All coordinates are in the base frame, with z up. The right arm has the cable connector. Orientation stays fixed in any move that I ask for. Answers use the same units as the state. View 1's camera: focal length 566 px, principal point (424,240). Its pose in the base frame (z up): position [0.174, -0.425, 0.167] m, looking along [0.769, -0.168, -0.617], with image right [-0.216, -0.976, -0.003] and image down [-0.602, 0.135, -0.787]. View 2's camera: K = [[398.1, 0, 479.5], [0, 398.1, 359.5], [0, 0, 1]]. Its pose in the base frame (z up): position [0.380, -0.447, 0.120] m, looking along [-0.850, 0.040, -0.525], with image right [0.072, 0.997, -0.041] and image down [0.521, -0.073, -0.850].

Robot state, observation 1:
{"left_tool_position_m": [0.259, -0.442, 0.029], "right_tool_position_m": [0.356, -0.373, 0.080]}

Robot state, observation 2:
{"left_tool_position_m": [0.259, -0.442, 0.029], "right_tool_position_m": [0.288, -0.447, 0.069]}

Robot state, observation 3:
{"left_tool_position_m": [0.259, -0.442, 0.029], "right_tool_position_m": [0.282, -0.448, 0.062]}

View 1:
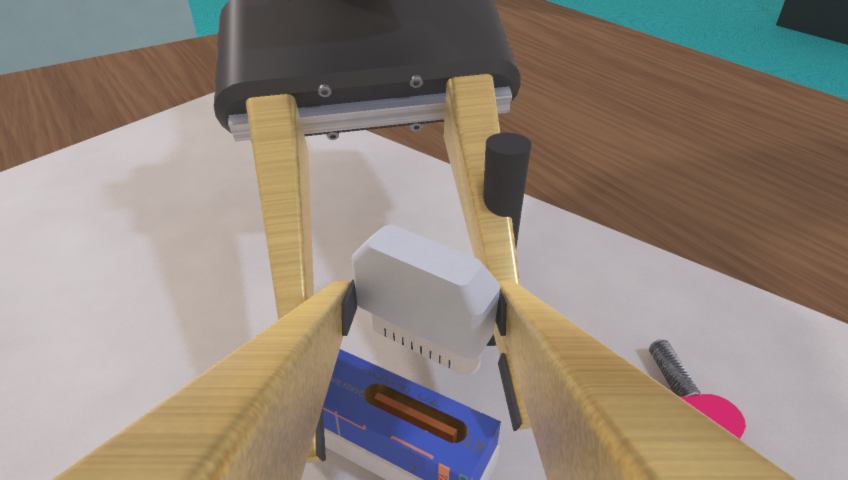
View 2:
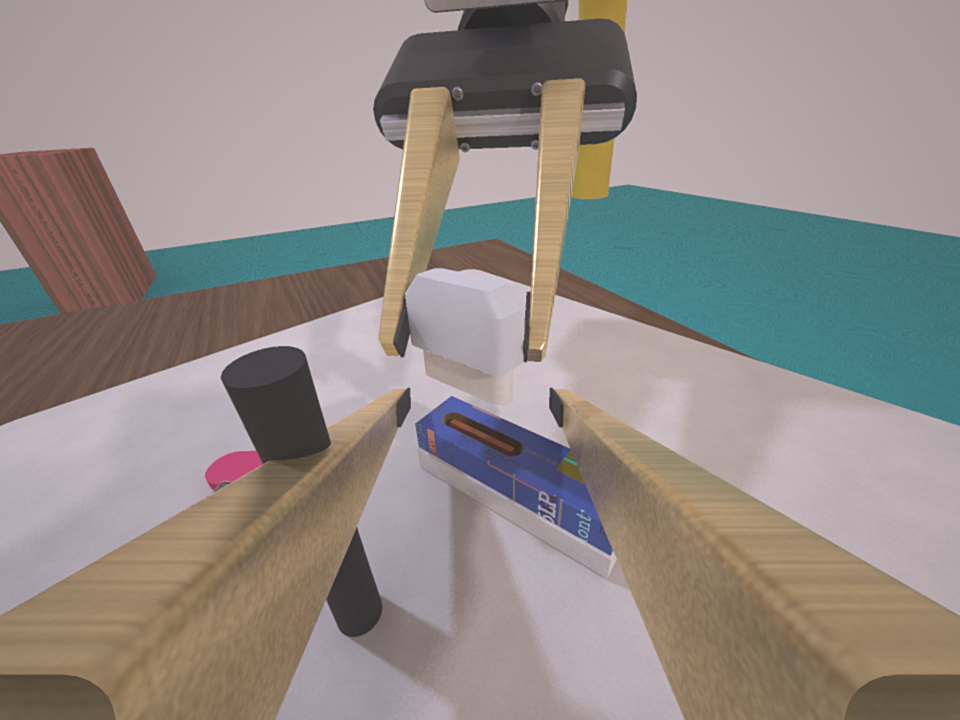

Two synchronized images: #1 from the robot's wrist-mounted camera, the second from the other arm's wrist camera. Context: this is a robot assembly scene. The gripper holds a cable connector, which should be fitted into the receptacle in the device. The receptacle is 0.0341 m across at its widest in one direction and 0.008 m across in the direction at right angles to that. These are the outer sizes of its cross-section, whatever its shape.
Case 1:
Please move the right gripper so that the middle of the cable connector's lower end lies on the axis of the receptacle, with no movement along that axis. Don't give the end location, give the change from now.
[-0.004, 0.004, 0.000]

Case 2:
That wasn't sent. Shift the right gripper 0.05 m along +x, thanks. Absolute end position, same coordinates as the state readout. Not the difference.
[0.332, -0.448, 0.062]

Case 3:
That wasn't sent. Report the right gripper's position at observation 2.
[0.288, -0.447, 0.069]
